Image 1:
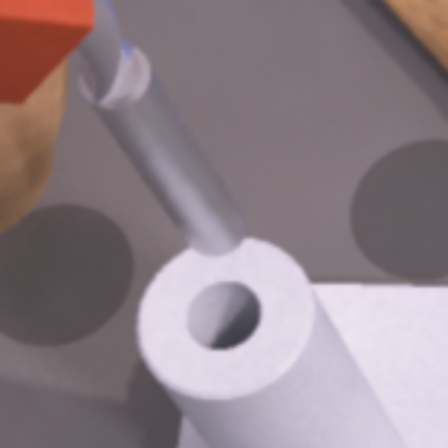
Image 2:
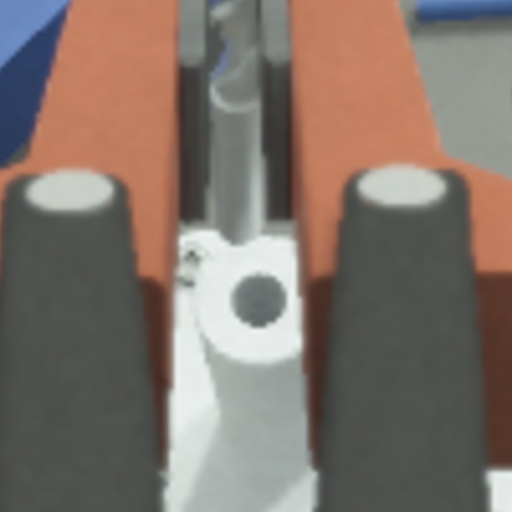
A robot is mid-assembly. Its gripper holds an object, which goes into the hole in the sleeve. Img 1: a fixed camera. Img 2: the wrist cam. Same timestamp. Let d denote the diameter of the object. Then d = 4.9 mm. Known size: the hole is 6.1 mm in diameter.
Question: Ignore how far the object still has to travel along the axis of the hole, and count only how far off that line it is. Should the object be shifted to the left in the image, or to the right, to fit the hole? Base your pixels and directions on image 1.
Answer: It should be shifted to the left.
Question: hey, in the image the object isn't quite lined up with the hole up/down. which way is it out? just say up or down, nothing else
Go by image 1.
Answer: up
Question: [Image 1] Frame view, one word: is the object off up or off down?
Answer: up
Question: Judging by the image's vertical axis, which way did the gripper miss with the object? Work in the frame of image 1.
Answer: Up
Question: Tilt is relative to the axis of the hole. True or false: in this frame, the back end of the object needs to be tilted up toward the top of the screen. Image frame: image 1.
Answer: True
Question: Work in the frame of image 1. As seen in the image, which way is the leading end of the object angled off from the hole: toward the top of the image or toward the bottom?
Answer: top
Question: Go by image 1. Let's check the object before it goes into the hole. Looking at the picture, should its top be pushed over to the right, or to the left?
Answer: Left
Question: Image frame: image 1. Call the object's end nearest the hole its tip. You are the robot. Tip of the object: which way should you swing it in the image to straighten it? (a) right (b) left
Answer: a
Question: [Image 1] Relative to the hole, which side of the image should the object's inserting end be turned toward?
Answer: Right
